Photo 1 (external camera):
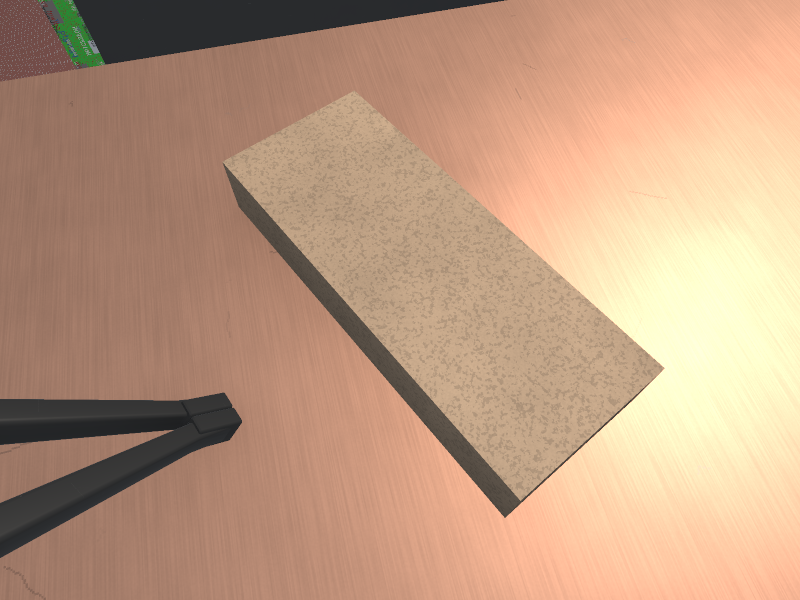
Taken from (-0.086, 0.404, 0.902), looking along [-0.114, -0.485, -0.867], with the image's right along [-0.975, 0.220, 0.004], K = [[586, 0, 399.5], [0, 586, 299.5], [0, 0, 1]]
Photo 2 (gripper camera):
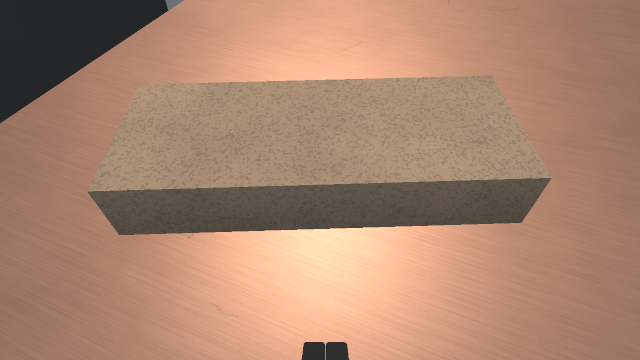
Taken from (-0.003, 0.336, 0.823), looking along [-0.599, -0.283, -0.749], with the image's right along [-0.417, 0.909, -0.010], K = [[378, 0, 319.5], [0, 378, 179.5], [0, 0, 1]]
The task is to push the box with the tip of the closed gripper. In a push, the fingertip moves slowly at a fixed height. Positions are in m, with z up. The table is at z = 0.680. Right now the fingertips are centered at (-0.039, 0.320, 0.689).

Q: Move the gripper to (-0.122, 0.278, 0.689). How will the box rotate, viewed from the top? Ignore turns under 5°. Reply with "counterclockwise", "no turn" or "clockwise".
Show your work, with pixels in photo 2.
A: The push goes from (325, 358) to (316, 161).
In photo 2, it goes mostly up.
The center of mass is at (319, 149). Projected to the push's height, it's at (319, 159).
The push's line passes through the center of mass.
Pushing up, through the center of mass, slides it with almost no turn.
Answer: no turn
